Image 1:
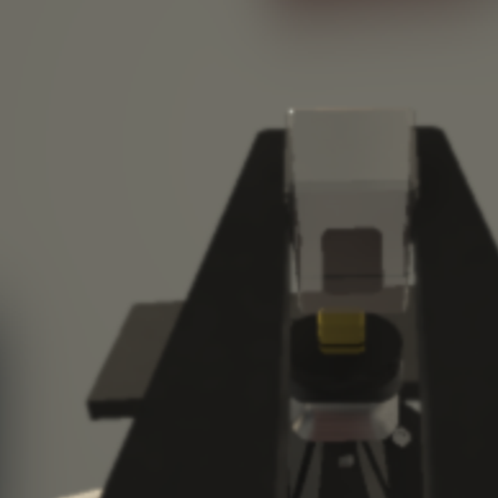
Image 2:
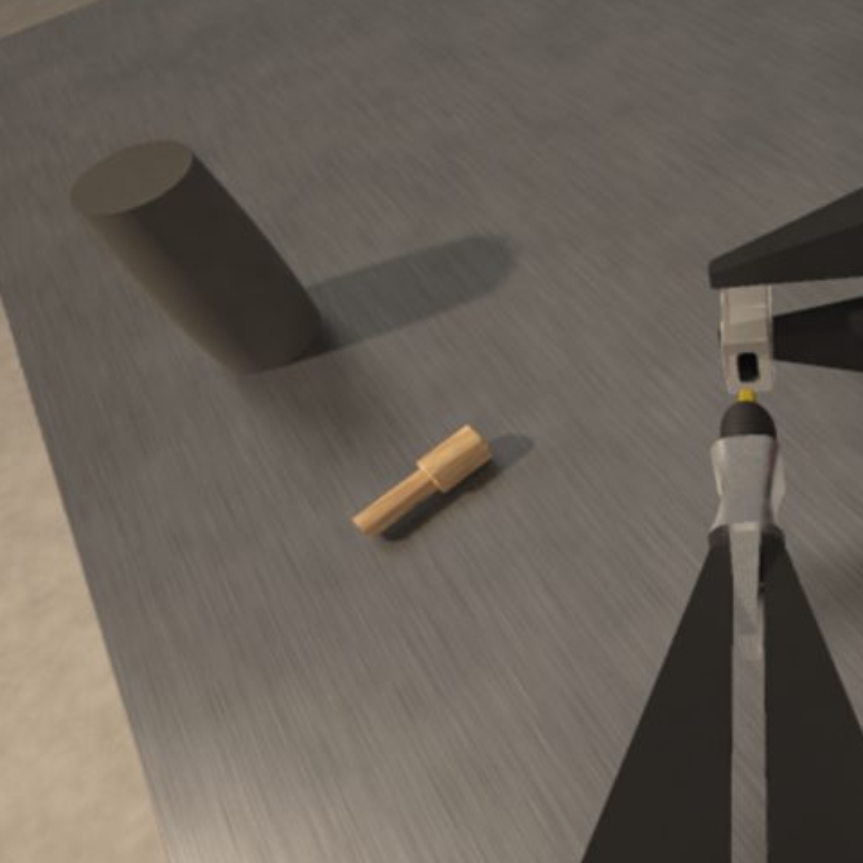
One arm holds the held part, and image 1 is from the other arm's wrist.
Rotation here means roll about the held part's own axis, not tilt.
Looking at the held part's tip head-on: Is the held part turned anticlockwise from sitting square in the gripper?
no
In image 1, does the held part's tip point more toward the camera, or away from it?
toward
